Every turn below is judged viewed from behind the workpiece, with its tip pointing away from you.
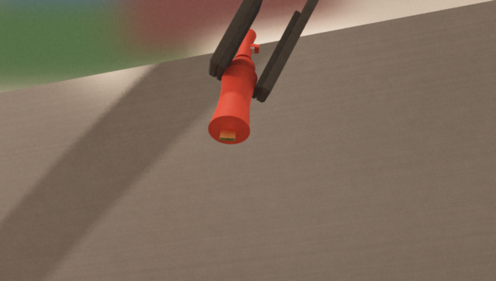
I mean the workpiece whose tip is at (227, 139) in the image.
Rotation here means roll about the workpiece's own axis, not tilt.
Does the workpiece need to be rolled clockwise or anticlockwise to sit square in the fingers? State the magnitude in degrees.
anticlockwise, 23°
